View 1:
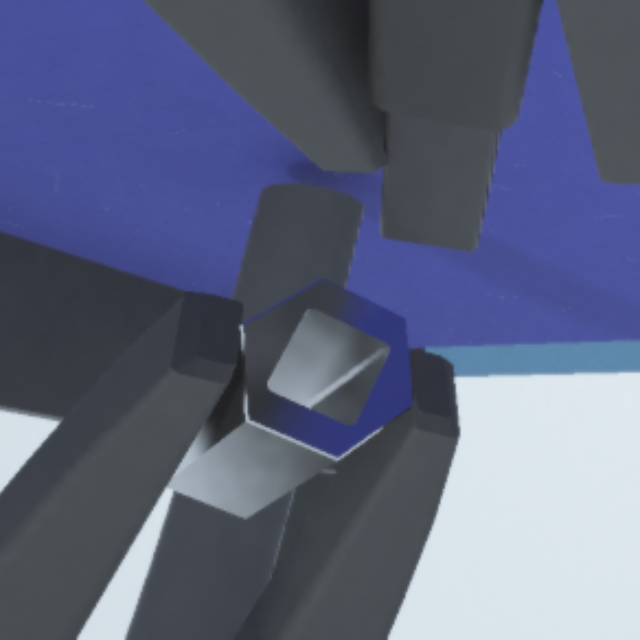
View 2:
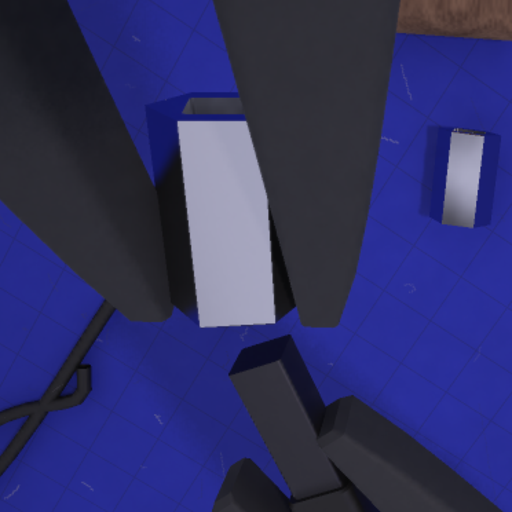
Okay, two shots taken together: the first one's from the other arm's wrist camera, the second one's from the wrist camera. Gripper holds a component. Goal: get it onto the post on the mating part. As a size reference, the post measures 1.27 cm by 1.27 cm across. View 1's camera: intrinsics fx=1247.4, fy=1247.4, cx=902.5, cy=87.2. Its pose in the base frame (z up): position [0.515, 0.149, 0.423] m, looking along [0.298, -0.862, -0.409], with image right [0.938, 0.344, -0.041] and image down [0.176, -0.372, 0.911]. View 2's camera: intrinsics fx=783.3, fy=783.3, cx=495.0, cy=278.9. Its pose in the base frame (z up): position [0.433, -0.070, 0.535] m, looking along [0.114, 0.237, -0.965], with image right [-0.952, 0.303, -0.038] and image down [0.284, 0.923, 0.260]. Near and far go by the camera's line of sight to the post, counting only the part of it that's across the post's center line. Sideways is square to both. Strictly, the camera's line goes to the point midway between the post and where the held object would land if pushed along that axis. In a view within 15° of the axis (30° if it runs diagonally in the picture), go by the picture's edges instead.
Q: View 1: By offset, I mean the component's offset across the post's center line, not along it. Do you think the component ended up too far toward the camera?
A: Yes

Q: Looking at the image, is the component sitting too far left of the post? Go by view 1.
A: Yes

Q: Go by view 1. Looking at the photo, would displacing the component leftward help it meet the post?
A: No

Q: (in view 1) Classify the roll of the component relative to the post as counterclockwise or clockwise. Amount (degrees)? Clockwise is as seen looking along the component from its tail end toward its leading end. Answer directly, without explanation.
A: Counterclockwise, 11°
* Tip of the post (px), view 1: (437, 203)
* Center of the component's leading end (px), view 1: (330, 366)
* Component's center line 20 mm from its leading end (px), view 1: (281, 404)
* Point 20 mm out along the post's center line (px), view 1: (430, 262)
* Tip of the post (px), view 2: (260, 354)
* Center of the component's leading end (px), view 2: (241, 299)
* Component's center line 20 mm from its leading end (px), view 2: (233, 202)
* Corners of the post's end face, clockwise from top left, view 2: (241, 348), (291, 333), (280, 360), (227, 376)
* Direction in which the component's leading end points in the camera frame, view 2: [-0.06, 0.91, 0.41]
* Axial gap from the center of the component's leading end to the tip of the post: 20.1 mm
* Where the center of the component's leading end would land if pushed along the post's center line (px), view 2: (283, 382)
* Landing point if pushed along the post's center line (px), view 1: (328, 312)

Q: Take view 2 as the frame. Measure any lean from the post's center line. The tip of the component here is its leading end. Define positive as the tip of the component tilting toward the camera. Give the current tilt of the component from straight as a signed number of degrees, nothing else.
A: -10
